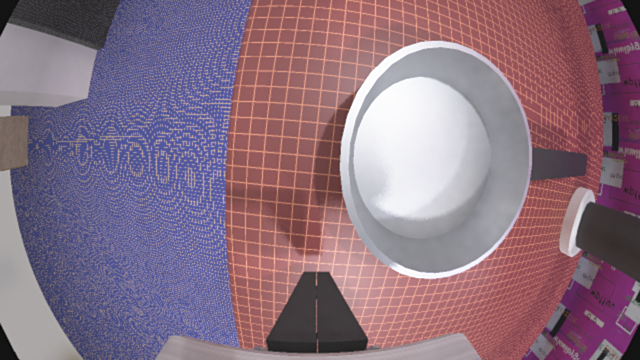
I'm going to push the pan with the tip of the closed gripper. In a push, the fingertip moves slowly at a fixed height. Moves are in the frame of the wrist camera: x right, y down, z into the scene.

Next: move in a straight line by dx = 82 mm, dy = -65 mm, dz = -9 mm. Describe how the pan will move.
It slides along with almost no turn.

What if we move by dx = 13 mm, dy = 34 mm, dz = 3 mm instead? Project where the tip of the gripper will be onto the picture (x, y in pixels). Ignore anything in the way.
(338, 325)

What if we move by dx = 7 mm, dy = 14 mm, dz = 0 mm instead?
(329, 302)
